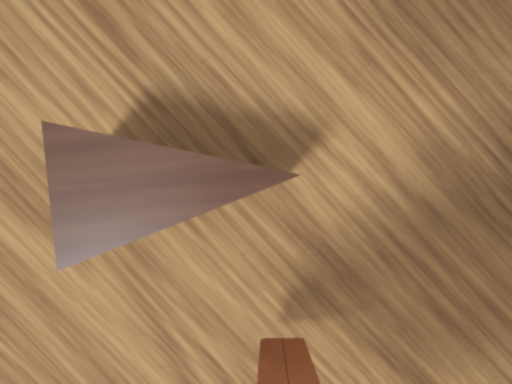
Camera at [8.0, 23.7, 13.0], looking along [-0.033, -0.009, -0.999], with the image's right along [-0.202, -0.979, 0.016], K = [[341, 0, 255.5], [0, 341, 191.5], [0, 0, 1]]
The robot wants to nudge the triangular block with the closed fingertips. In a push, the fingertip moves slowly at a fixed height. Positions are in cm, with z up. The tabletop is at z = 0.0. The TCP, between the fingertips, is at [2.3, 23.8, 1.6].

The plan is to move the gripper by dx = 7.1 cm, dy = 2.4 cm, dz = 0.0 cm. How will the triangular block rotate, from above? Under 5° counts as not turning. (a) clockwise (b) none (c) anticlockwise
c

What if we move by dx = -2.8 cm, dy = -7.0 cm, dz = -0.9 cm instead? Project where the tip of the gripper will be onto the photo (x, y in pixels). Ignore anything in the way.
[480, 369]

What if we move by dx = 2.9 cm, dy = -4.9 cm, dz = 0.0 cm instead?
[405, 235]

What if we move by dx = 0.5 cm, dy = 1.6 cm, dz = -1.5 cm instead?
[233, 323]
